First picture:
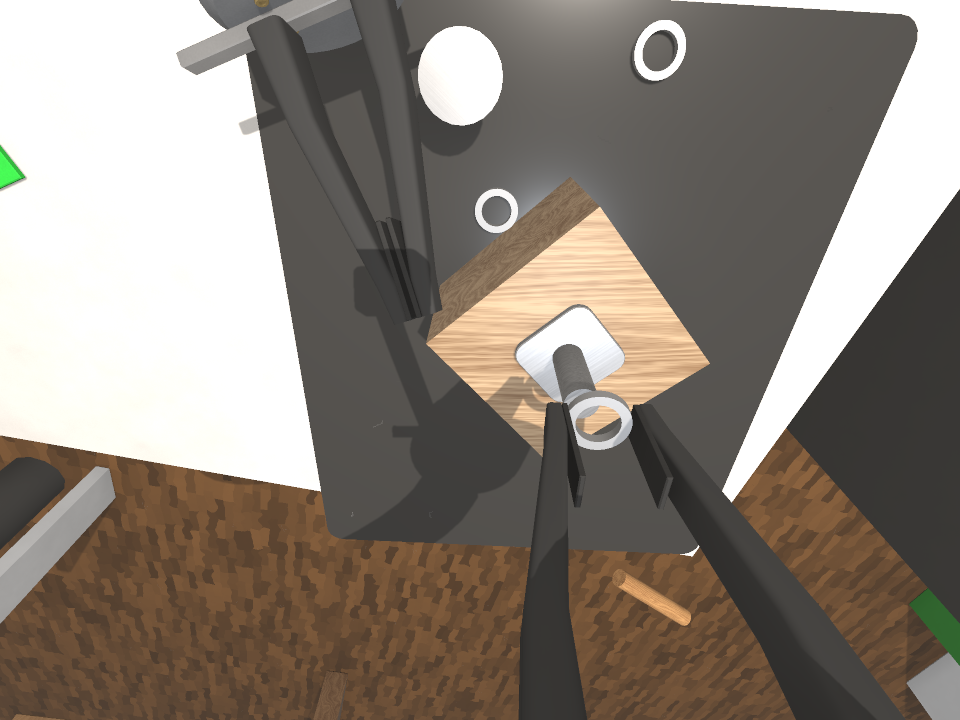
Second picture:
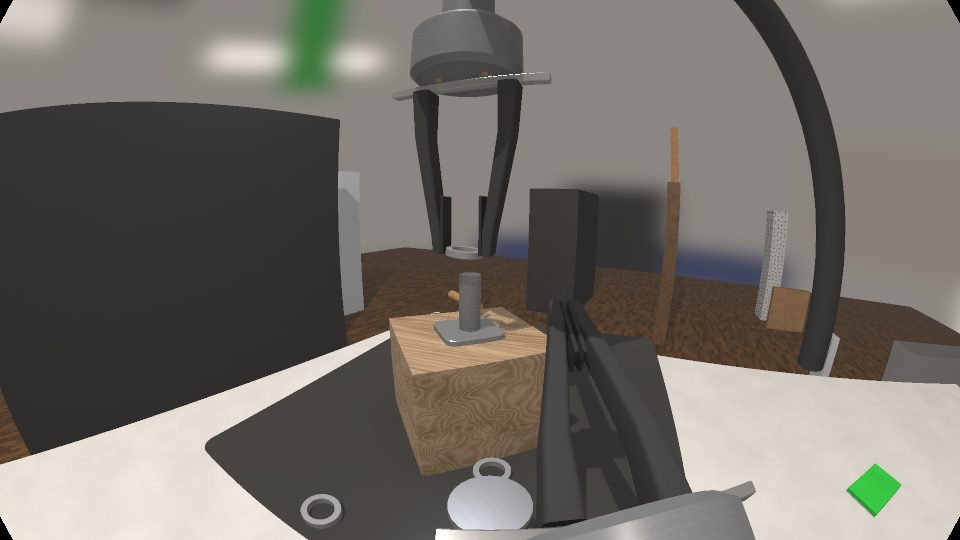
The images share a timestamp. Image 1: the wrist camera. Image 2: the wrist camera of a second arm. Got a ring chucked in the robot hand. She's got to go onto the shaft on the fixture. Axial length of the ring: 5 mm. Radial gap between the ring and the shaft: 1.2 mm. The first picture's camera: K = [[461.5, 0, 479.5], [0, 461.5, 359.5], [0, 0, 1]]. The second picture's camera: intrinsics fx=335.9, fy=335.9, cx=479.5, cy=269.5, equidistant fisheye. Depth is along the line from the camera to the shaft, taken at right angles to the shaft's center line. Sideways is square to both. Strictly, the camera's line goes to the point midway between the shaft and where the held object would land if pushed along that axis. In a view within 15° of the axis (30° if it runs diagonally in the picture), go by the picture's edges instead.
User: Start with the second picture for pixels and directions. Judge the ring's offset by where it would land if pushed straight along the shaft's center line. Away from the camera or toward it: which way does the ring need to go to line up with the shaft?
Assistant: away

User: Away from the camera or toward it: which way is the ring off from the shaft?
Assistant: toward

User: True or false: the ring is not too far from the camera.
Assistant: True

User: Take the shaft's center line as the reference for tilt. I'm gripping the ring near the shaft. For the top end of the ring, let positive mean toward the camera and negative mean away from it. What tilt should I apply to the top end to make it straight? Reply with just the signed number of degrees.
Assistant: -3

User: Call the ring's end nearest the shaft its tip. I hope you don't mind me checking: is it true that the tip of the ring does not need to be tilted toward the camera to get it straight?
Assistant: No

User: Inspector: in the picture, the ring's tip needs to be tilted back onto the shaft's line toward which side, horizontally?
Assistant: Right

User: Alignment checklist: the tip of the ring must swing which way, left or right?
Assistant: right

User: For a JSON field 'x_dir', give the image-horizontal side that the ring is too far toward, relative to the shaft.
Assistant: left
